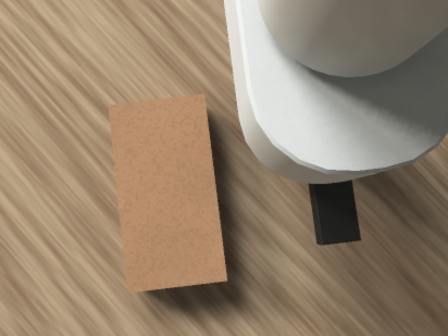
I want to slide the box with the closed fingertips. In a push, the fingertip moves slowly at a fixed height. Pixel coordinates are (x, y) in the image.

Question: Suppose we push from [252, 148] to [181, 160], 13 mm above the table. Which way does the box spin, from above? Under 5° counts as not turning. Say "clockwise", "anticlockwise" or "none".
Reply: anticlockwise
